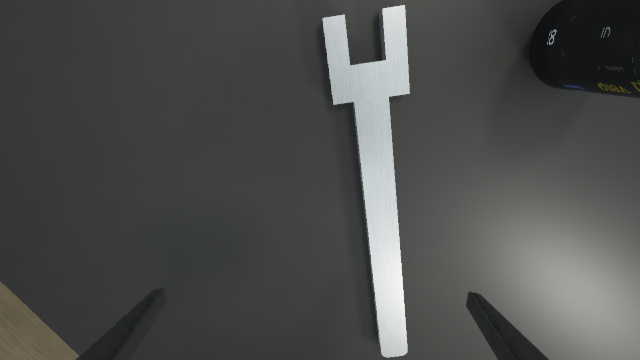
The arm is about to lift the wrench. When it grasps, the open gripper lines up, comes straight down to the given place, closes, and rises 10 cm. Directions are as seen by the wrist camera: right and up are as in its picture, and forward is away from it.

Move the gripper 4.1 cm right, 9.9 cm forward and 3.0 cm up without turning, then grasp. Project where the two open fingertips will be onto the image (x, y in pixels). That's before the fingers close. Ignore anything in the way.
[304, 192] and [463, 194]

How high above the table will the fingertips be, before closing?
0.7 cm

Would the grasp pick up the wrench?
Yes.
